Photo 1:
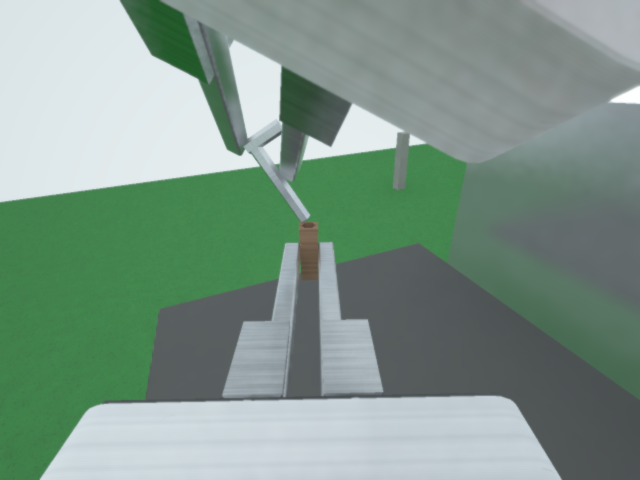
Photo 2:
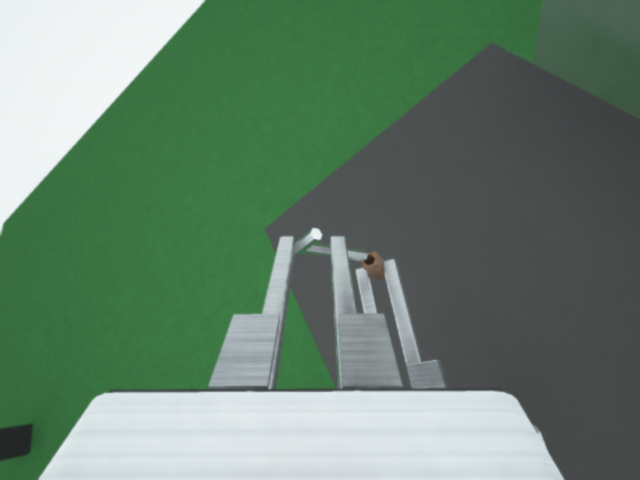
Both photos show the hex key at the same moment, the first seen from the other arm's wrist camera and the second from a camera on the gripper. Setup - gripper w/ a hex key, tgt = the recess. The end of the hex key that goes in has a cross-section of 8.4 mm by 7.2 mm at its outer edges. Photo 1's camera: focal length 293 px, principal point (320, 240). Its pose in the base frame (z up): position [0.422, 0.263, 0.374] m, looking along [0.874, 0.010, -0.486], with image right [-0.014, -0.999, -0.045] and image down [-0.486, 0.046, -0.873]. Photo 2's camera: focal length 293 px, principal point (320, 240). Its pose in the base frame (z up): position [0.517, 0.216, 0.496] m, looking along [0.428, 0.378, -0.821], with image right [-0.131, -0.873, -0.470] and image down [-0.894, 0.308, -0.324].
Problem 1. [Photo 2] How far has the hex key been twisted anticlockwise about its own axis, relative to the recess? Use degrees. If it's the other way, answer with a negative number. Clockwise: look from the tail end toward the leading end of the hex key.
-1
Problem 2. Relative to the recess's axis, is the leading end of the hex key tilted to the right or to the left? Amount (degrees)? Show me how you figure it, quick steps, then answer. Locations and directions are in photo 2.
Leading end at (364, 255)
50 mm back along its center line: (308, 247)
If it were straight, that would be at (339, 232)
The difference has a component of 36.4 px to the left
At about 1.43 px/mm, that's 36.4 / 1.43 = 25.5 mm
Its tail end leans asin(25.5 / 50) = 31° that way, so its leading end points to the right
Final answer: right, 31°
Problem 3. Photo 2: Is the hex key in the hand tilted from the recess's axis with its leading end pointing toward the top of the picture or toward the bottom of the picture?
up
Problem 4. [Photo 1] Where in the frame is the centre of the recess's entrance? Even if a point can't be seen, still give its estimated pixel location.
(308, 225)
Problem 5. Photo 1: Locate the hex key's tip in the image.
(305, 218)
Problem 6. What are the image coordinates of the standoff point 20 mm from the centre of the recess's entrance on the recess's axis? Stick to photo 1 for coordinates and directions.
(307, 196)
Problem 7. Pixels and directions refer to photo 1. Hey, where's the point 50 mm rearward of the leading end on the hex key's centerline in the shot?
(258, 152)
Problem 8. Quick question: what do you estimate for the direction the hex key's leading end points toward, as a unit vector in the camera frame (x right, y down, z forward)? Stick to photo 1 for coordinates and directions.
[0.52, 0.74, 0.42]
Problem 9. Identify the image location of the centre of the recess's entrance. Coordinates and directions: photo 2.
(369, 259)
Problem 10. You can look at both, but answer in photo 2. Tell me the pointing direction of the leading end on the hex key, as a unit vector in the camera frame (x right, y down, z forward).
[0.83, 0.14, 0.53]
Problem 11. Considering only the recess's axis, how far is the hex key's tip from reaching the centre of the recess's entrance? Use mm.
3.2 mm
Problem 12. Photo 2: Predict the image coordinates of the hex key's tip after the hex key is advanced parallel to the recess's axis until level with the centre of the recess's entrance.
(365, 257)
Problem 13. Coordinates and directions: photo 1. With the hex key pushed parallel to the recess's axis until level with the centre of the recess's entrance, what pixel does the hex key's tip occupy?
(305, 223)
